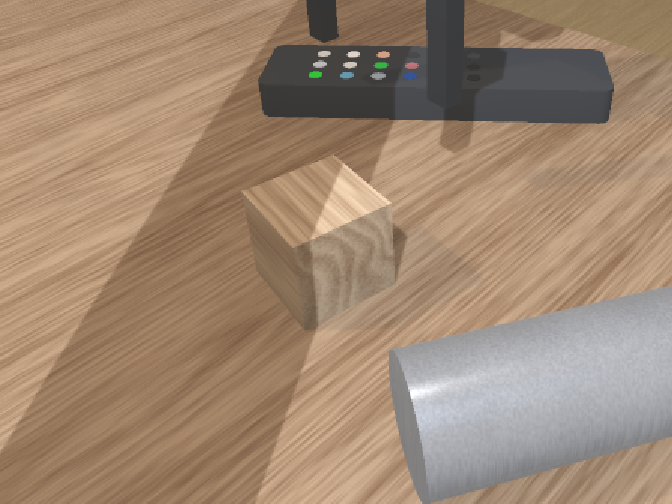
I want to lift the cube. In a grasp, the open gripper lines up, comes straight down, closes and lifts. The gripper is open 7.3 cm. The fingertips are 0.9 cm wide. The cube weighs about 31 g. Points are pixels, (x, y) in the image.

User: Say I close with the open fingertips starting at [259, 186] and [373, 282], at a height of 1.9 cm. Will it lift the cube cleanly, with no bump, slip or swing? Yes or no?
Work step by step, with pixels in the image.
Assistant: Way in: clear.
The fingers overlap it by 1.9 cm from their tips.
Width at the pads: 3.7 cm
Once gripped, the pads press on it head-on.
Weight: about 31 g
Center of mass: [320, 239], 0.0 cm horizontally from the middle of where it's gripped
The pads can hold that.
Answer: Yes
